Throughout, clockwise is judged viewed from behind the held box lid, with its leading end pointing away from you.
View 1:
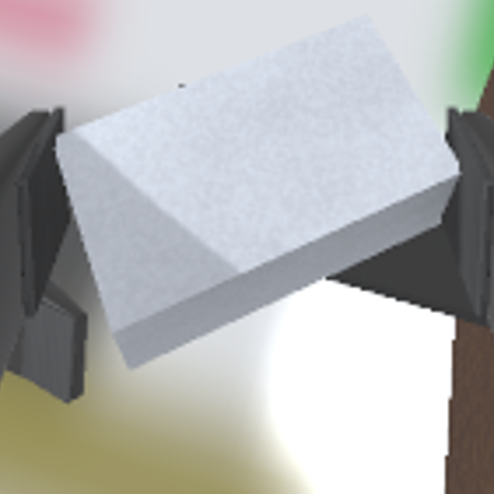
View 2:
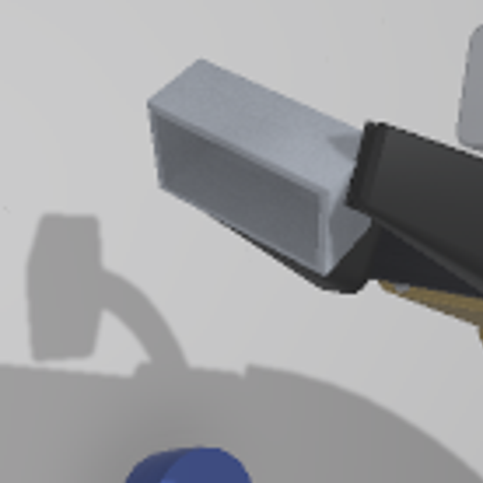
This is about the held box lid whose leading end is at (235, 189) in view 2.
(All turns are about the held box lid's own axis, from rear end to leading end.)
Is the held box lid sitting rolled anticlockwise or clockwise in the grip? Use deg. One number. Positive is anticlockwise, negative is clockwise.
24
